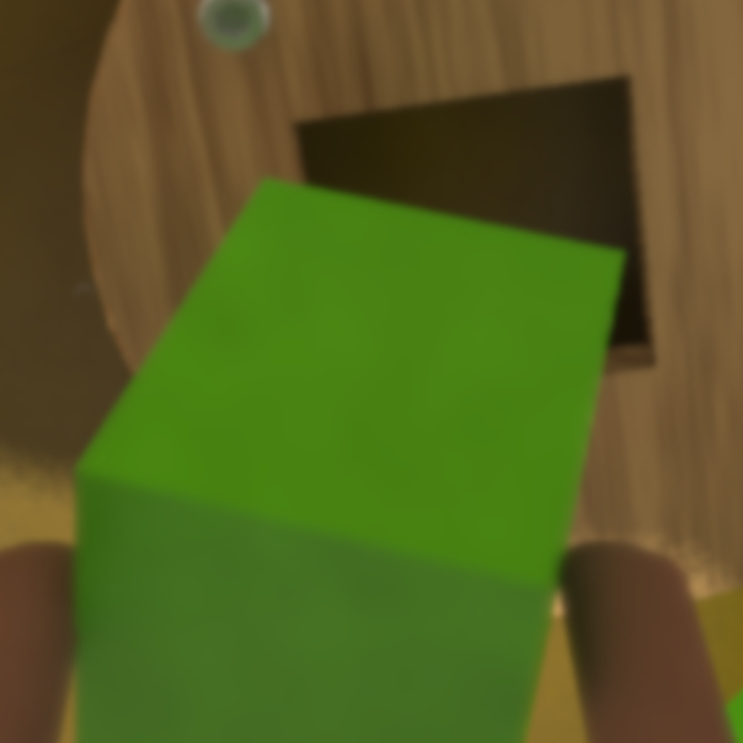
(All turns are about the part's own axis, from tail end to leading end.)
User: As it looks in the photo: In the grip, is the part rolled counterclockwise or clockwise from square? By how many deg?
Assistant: clockwise, 4°

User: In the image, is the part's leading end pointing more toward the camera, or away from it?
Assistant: away

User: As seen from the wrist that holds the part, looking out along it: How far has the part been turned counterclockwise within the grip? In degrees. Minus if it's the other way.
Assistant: -4

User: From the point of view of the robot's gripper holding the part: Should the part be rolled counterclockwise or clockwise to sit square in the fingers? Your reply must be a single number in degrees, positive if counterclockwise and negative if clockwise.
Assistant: 4

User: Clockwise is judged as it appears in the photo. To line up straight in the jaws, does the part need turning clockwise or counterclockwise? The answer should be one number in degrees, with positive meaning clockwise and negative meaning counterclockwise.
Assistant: -4
